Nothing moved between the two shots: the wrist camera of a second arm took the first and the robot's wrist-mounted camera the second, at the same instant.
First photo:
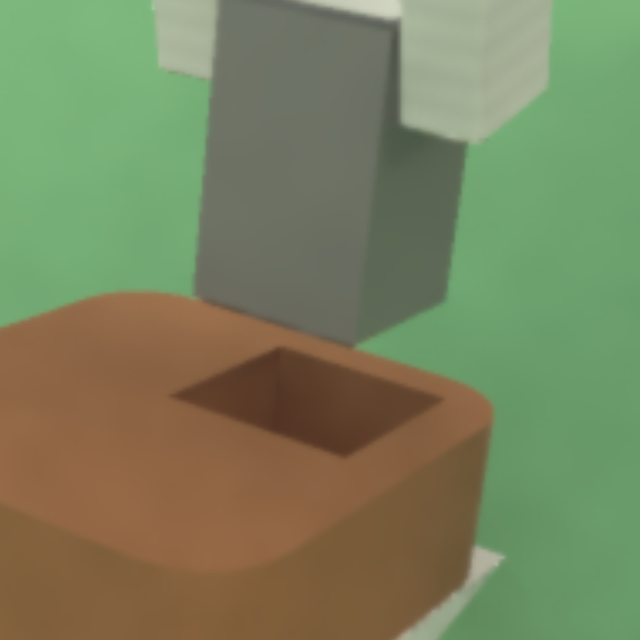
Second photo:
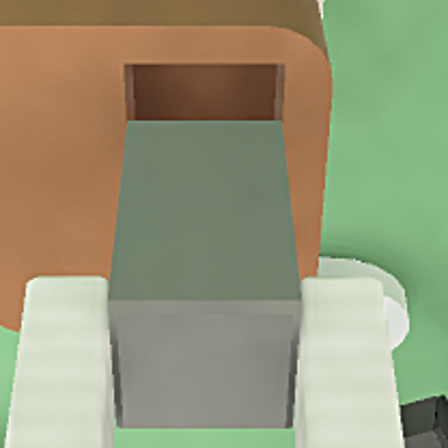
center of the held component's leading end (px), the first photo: x=320, y=305
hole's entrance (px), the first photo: x=310, y=397
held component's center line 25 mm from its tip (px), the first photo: x=348, y=58
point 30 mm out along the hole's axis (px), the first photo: x=343, y=110
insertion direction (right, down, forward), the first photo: [-0.11, 0.94, 0.33]
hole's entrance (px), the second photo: x=204, y=129
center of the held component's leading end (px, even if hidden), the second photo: x=204, y=176
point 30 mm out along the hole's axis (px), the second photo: x=204, y=293
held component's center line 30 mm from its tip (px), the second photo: x=204, y=366
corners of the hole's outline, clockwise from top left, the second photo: x=123, y=63, x=285, y=63, x=279, y=189, x=129, y=189
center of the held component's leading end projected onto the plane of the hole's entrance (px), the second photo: x=204, y=129
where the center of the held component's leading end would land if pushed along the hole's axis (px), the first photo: x=310, y=397

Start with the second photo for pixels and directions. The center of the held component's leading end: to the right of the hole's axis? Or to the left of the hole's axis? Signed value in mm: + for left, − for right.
0.0
